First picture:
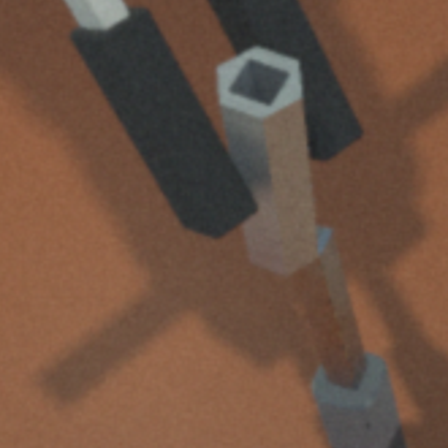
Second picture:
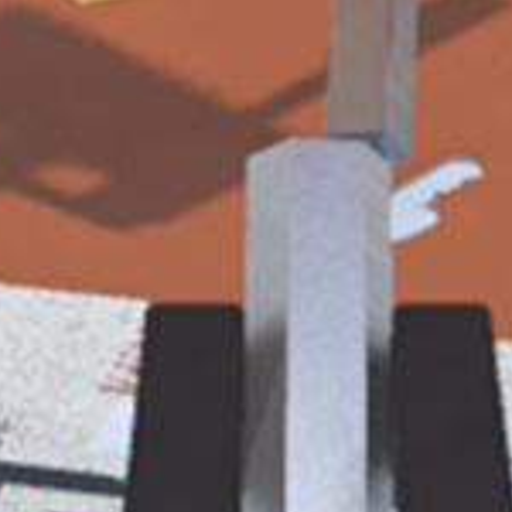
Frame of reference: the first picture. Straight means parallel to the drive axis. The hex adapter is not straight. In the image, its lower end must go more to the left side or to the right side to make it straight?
right
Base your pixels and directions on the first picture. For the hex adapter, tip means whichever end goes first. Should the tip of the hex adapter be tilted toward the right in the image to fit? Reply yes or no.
yes
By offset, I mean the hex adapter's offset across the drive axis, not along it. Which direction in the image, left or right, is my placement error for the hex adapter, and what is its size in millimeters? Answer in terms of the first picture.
Left, 4.3 mm
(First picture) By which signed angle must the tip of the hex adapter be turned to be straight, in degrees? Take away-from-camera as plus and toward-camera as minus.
-3.9°
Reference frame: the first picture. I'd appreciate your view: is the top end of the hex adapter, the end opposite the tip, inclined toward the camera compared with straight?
Yes
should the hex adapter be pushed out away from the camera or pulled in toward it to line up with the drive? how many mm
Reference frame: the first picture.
pushed out away from the camera, 1.0 mm
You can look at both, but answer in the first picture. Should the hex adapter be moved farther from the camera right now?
Yes
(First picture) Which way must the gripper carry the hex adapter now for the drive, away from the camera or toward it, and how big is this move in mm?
Away from the camera, 1.0 mm.
